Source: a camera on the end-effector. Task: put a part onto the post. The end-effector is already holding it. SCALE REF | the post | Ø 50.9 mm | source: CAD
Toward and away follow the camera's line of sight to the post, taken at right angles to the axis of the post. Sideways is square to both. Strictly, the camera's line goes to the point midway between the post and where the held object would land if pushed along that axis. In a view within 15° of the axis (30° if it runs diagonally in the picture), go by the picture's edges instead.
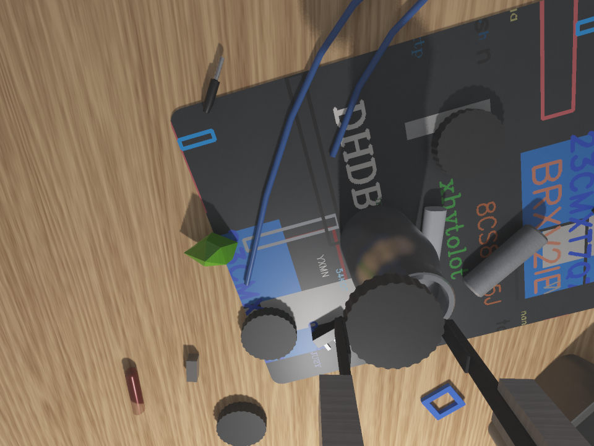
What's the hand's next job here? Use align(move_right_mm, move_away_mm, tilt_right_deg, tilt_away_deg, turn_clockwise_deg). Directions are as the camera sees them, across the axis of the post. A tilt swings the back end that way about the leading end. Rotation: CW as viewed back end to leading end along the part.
align(18.5, 17.0, 1, 6, 0)
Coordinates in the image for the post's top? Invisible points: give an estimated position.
(418, 306)
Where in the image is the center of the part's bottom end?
(389, 315)
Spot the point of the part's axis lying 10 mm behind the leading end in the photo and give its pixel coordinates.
(393, 325)
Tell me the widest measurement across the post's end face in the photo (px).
74
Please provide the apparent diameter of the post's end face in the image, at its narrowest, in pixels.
59
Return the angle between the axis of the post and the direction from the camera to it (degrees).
40
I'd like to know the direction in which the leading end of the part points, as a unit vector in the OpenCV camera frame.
[0.03, -0.28, 0.96]
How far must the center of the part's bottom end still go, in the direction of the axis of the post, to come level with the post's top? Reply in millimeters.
16 mm
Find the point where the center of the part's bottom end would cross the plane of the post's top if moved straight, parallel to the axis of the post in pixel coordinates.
(382, 300)
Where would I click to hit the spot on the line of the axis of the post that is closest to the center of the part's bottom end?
(427, 322)
